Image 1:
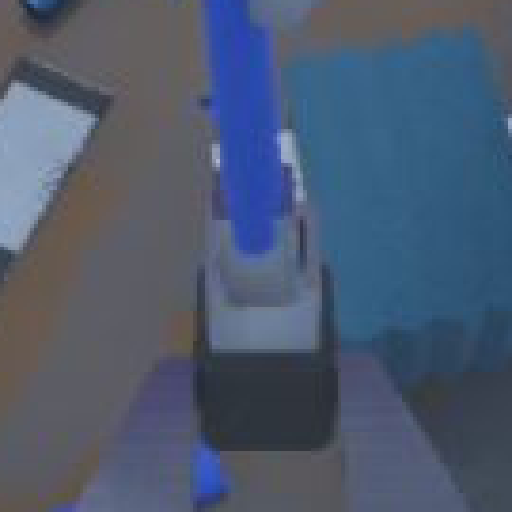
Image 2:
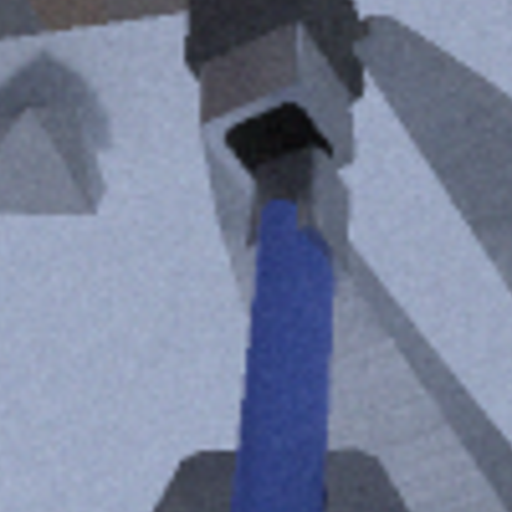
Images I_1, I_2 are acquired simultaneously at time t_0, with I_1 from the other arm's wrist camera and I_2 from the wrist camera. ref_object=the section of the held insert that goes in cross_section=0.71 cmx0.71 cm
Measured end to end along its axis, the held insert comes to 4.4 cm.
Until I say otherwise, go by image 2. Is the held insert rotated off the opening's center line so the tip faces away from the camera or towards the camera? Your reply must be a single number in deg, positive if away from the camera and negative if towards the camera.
2

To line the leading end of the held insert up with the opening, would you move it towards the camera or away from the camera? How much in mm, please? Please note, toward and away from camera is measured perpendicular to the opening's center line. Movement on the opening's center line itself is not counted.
4.1 mm towards

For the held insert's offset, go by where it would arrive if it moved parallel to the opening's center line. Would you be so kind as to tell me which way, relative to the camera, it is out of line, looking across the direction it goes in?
Away from the camera

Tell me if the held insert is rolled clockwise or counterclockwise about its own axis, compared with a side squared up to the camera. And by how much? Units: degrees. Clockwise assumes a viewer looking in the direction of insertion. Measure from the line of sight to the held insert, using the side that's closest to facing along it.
31 degrees counterclockwise

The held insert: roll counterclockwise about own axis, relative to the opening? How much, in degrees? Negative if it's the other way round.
-1

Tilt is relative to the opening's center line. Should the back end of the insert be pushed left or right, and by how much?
Right, 5°

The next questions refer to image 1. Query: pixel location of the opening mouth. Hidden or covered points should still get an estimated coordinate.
x=262, y=244

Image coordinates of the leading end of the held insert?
x=262, y=279

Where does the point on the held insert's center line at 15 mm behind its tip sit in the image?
x=249, y=152

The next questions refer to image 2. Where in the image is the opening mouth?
x=278, y=144

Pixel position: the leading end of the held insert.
x=302, y=181

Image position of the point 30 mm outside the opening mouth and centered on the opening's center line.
x=288, y=413

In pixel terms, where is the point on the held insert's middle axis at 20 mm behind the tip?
x=290, y=344

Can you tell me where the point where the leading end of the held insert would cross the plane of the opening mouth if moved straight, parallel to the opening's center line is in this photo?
x=302, y=177

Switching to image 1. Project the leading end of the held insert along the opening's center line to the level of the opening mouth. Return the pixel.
x=262, y=283

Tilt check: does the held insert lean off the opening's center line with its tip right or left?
Right

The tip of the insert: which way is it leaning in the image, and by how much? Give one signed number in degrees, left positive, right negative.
-3°
